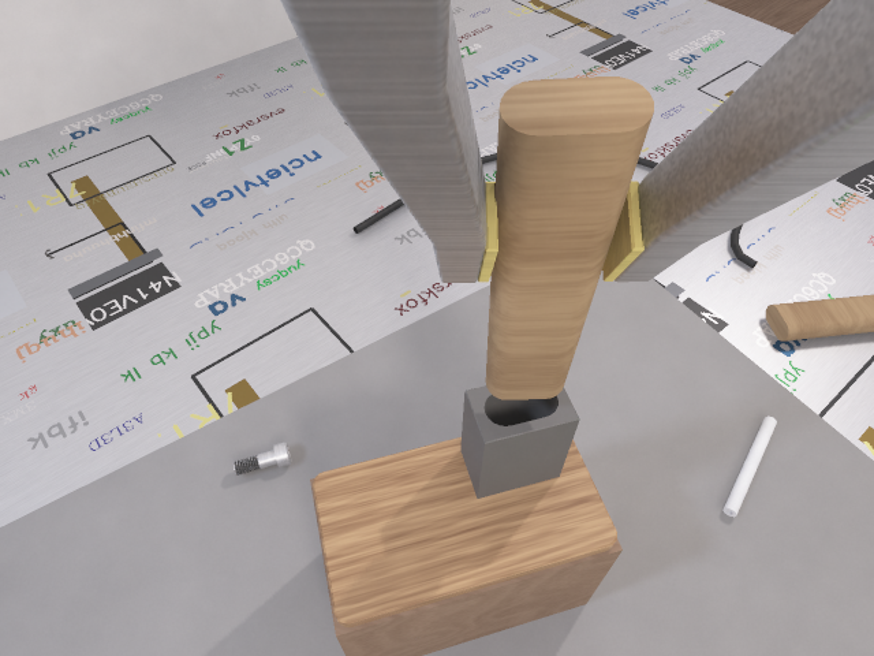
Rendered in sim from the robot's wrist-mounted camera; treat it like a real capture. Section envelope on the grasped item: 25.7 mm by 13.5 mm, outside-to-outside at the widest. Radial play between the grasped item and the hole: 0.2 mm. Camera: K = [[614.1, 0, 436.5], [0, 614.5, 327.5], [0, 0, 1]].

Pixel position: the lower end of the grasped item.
(524, 380)
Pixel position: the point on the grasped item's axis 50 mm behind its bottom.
(539, 300)
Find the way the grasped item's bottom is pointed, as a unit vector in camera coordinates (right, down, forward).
[0.05, 0.48, 0.87]
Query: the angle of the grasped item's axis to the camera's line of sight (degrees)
25°
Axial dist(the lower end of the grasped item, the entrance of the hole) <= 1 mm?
no
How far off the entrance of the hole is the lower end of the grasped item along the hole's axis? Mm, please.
13.2 mm
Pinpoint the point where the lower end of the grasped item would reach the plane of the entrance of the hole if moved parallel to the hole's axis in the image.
(520, 402)
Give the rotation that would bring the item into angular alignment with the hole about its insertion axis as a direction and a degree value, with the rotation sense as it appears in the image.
anticlockwise 15 deg
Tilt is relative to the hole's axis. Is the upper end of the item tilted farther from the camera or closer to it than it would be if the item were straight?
closer
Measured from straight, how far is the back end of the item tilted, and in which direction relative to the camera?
11°, toward the camera
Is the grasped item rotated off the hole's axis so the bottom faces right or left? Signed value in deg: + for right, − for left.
0
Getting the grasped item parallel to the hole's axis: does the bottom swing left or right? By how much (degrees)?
0°
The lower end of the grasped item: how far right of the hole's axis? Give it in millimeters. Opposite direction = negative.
-0.5
